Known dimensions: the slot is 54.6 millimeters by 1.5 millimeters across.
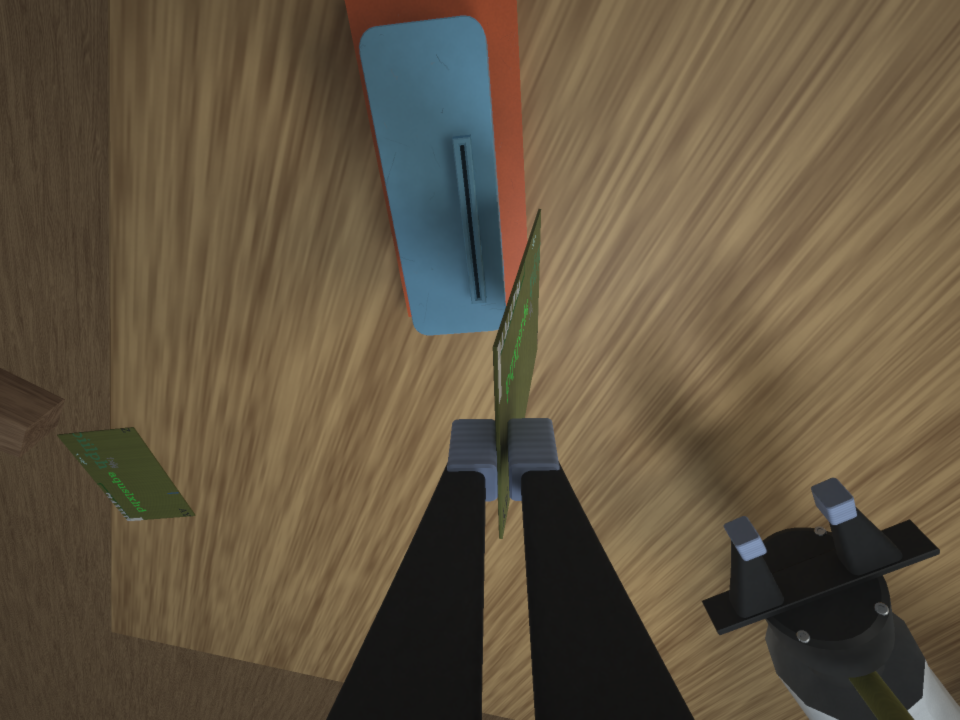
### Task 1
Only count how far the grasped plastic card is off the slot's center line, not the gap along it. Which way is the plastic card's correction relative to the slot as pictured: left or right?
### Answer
Left

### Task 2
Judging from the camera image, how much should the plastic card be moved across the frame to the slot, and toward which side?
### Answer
23 mm toward the left

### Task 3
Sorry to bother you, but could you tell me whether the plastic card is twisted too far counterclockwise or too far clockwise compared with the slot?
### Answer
Clockwise

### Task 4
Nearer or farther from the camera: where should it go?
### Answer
nearer

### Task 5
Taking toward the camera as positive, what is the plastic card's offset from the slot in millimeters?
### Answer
-19 mm

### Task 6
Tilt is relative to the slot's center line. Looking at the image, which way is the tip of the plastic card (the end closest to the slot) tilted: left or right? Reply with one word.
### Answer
right
